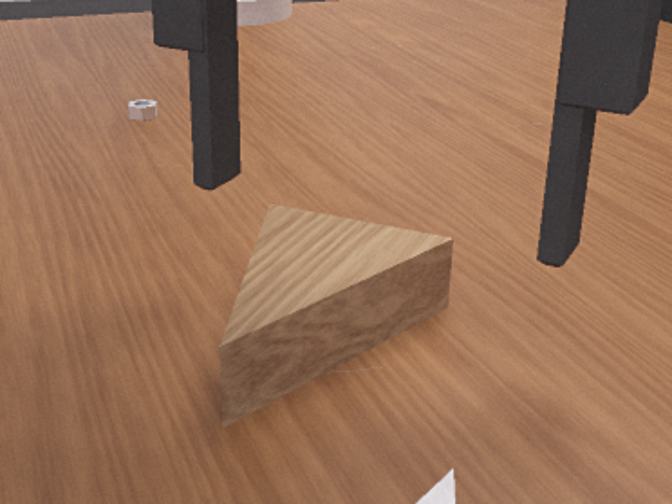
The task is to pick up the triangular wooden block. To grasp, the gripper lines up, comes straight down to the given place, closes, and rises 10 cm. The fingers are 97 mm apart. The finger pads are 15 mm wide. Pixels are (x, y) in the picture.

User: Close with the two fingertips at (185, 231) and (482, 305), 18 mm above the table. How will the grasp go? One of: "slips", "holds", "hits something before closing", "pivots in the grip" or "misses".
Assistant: holds
